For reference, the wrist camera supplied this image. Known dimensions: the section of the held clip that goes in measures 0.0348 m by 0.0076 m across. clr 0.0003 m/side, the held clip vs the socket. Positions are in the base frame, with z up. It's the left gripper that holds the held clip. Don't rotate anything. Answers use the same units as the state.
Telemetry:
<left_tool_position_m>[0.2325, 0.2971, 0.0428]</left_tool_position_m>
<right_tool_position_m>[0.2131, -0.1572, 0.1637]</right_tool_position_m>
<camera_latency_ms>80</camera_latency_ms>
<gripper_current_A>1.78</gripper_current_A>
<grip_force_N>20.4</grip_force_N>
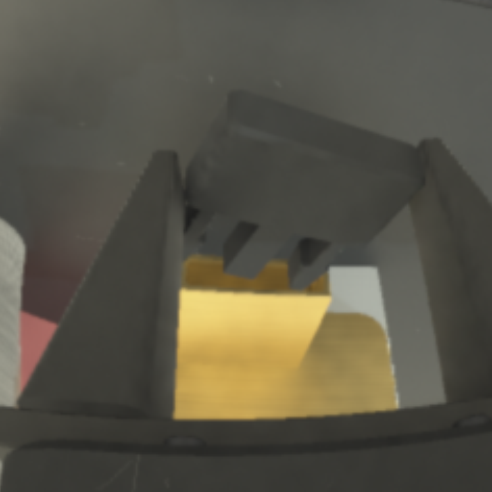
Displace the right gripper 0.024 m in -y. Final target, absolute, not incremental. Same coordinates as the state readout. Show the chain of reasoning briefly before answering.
Now at [0.2131, -0.1572, 0.1637]
Move by [0.0000, -0.0240, 0.0000]
x: 0.2131 + 0.0000 = 0.2131
y: -0.1572 - 0.0240 = -0.1812
z: 0.1637 + 0.0000 = 0.1637
=> [0.2131, -0.1812, 0.1637]
